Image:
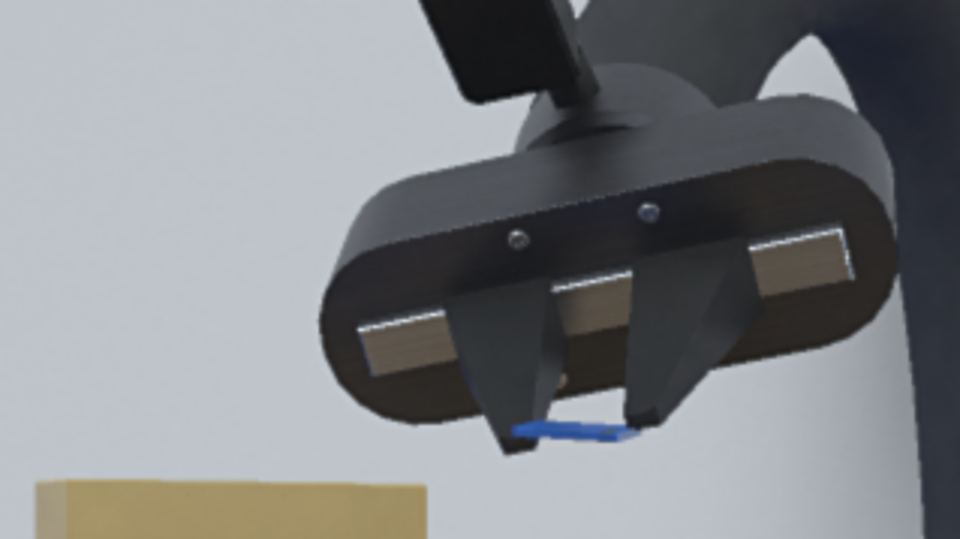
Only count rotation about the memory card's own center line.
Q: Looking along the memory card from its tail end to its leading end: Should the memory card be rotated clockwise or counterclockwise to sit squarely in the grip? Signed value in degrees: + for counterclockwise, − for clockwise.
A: -14.4

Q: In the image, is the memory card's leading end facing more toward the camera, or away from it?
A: toward

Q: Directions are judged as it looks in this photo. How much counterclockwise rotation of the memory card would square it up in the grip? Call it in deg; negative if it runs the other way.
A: 14.4
